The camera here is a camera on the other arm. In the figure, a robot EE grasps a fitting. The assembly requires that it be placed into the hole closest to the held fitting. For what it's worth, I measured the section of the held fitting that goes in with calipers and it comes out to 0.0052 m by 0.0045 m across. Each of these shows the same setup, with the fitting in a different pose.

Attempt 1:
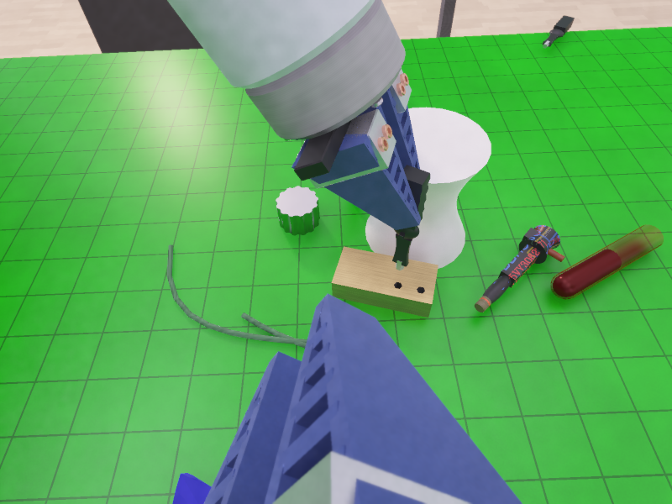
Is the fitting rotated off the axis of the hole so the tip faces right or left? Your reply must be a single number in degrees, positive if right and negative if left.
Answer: -1
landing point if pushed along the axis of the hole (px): (396,287)
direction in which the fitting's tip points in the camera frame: [0.02, 0.64, 0.77]
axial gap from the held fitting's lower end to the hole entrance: 21.3 mm

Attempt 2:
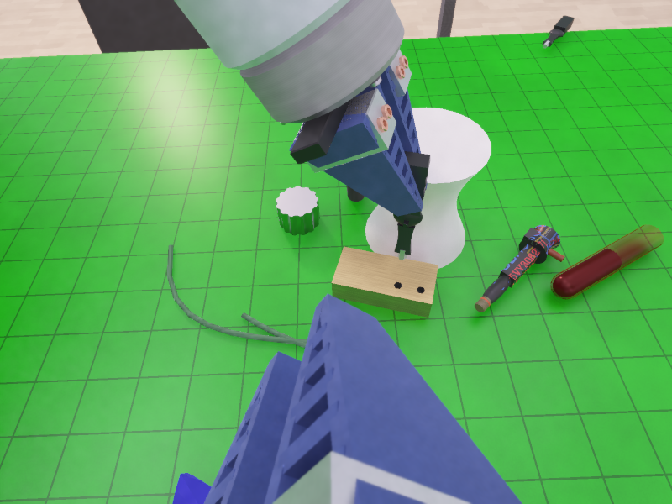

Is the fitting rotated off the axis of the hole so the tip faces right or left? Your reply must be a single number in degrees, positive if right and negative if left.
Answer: 0
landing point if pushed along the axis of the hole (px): (398,285)
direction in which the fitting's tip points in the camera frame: [0.03, 0.63, 0.77]
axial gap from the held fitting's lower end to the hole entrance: 29.5 mm
